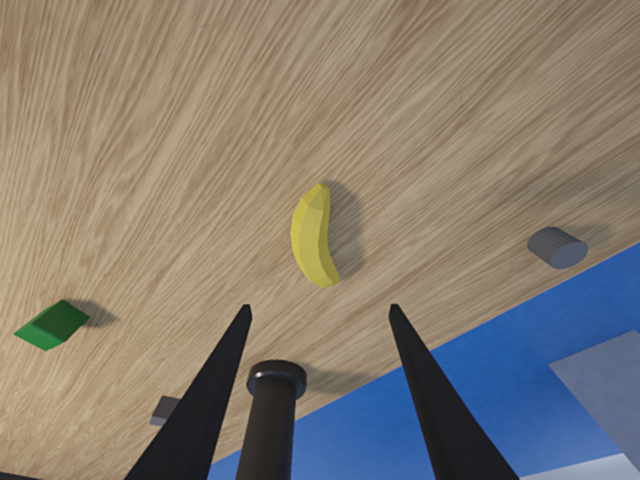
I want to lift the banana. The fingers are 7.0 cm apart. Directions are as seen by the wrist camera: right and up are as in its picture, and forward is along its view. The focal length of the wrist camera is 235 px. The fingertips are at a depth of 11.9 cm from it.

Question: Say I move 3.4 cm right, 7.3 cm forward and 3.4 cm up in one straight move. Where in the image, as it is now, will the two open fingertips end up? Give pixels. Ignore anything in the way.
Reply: [319, 241] and [405, 241]

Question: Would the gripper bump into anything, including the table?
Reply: No

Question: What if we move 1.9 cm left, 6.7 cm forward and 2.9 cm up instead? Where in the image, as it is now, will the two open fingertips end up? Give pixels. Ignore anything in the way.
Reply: [251, 248] and [340, 247]

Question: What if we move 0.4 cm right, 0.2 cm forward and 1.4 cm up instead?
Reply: [260, 282] and [396, 282]

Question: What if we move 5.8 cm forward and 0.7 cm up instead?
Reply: [273, 278] and [366, 277]

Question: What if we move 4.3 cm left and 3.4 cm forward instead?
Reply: [201, 294] and [308, 294]
